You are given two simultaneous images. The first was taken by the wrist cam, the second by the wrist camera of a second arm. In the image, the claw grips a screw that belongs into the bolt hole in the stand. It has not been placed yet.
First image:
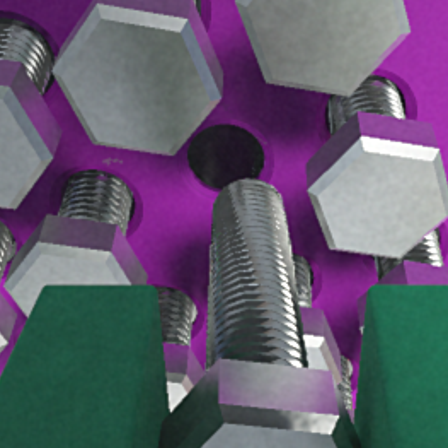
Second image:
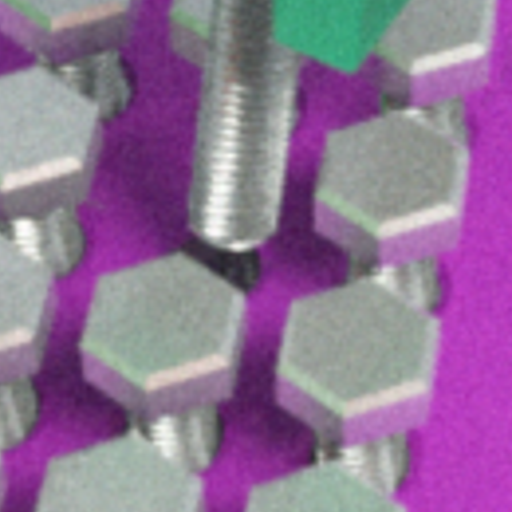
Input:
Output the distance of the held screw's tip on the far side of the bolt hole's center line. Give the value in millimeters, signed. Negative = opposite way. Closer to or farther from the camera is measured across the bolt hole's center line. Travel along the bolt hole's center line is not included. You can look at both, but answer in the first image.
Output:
0.5
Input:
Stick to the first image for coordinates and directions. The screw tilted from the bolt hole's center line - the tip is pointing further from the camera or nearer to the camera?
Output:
Further
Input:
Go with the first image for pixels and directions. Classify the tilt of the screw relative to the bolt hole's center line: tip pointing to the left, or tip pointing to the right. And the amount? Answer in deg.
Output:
1° left
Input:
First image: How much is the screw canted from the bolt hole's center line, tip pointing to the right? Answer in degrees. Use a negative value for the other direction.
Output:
-1
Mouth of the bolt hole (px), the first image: (225, 163)
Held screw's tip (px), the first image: (248, 212)
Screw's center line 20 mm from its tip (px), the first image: (253, 304)
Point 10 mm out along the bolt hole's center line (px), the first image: (222, 213)
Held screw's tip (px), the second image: (231, 220)
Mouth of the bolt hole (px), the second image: (213, 261)
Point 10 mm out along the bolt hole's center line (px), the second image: (208, 194)
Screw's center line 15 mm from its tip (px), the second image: (247, 95)
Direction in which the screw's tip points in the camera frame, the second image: [-0.12, 0.75, 0.65]
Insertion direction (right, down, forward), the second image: [0.00, 0.65, 0.76]
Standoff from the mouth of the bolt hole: 8.8 mm
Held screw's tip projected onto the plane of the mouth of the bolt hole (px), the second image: (235, 278)
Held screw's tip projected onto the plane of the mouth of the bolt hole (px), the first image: (249, 168)
